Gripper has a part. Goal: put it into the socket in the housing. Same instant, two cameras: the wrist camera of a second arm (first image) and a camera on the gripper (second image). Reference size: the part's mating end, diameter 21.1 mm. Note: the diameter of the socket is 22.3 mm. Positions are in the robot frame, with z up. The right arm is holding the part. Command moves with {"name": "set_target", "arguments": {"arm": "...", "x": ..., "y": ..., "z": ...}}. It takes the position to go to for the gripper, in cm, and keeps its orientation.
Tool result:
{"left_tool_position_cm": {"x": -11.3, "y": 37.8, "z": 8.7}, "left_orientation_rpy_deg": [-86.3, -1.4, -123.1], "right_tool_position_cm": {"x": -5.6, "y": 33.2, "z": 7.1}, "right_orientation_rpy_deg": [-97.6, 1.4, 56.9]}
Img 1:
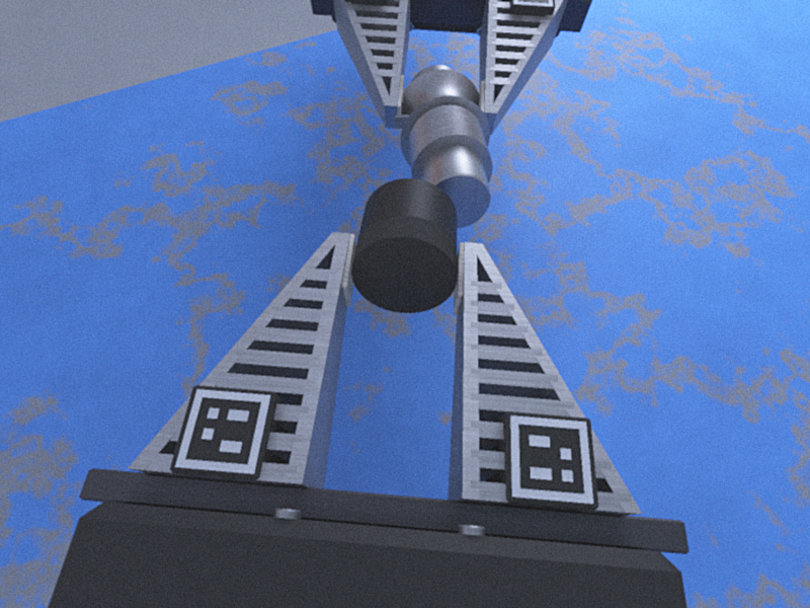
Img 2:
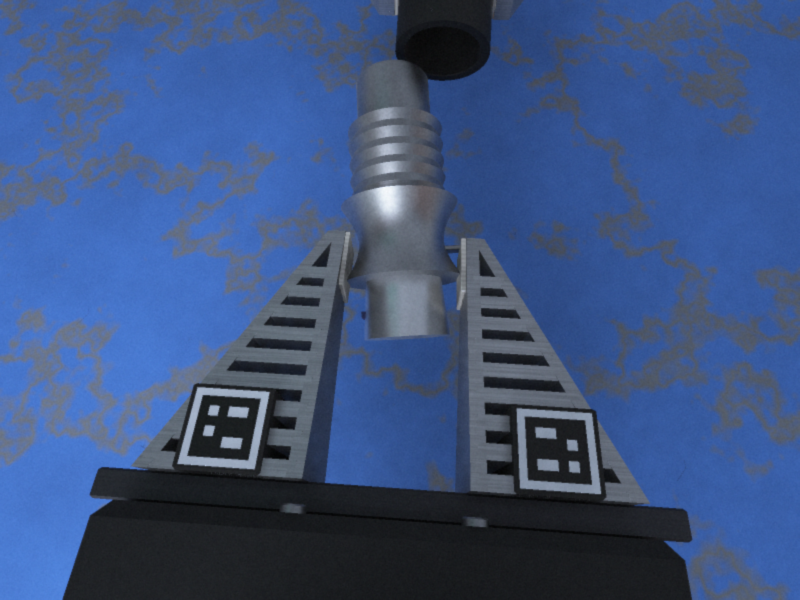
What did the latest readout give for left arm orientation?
[-86.3, -1.4, -123.1]
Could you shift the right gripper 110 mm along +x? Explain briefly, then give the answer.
Now at {"x": -5.6, "y": 33.2, "z": 7.1}
Move by {"x": 11.0, "y": 0.0, "z": 0.0}
x: -5.6 + 11.0 = 5.4
y: 33.2 + 0.0 = 33.2
z: 7.1 + 0.0 = 7.1
=> {"name": "set_target", "arguments": {"arm": "right", "x": 5.4, "y": 33.2, "z": 7.1}}
